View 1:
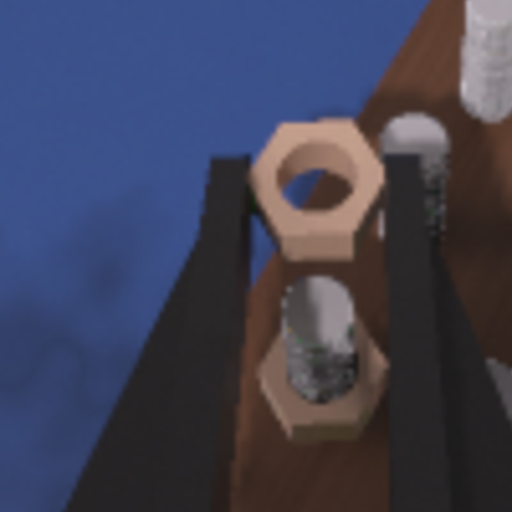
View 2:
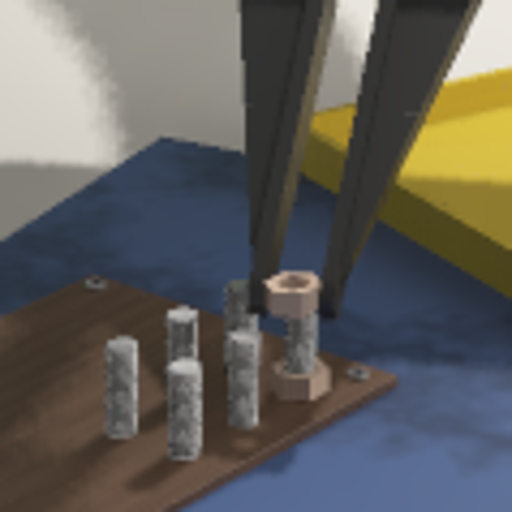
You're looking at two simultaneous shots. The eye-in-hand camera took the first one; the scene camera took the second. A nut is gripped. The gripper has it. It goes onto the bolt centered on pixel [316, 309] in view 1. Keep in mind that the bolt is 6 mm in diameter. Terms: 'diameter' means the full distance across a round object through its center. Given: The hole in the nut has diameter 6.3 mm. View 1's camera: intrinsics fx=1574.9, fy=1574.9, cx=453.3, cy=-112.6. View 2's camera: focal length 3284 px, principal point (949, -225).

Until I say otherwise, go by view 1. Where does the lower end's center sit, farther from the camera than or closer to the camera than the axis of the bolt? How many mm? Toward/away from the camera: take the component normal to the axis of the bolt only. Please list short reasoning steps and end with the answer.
View 1: lower end at (318, 204), bolt at (316, 309)
View 2: lower end at (293, 307), bolt at (301, 305)
Let g be the gap along the axis, d the offset away from view 1's camera, and s the offset to the right in view 1
s ≈ 1.0 mm
In view 1 it looks 8.1 mm out along the axis: 0.38 g + 0.93 d - 0.01 s = 8.1
In view 2 it looks -0.3 mm out along the axis: 0.91 g - 0.42 d + 0.03 s = -0.3
Solving: g = 3.1 mm, d = 7.5 mm
Answer: farther, 7.5 mm
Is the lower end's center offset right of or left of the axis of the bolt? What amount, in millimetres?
right, 1.0 mm
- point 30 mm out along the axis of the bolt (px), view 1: (297, 129)
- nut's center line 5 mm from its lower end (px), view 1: (317, 177)
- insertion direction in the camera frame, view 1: [-0.03, 0.60, 0.80]
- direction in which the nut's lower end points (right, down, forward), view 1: [-0.05, 0.59, 0.80]
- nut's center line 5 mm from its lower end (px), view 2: (293, 283)
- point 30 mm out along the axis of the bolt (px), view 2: (304, 161)
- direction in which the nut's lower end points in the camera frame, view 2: [-0.05, 0.97, 0.25]
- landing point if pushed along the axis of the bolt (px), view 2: (292, 322)
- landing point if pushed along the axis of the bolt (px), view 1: (320, 220)
